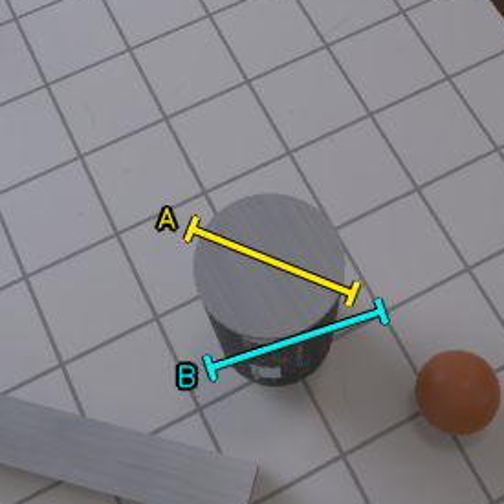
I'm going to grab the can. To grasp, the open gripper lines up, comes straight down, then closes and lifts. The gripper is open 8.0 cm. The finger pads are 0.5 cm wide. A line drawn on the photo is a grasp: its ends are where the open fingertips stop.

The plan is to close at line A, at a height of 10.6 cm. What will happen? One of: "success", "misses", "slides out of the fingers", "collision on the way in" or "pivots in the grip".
success
